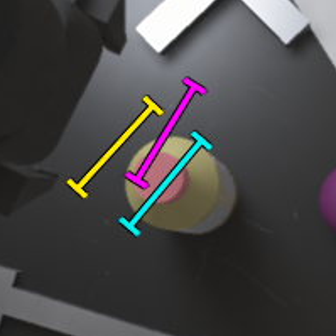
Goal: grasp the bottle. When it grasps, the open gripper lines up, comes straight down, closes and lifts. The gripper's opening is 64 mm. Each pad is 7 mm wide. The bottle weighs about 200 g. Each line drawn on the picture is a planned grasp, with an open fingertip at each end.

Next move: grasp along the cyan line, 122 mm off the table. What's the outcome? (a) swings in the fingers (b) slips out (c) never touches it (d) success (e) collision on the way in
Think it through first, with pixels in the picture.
Open fingertips: (129, 226) and (201, 140)
Way in: clear.
The fingers overlap it by 25 mm from their tips.
Width at the pads: 28 mm
Once gripped, the pads press on it about 15° from head-on.
Weight: about 200 g
Center of mass: (183, 188), 1 mm horizontally from the middle of where it's gripped
The pads can hold that.
Answer: d
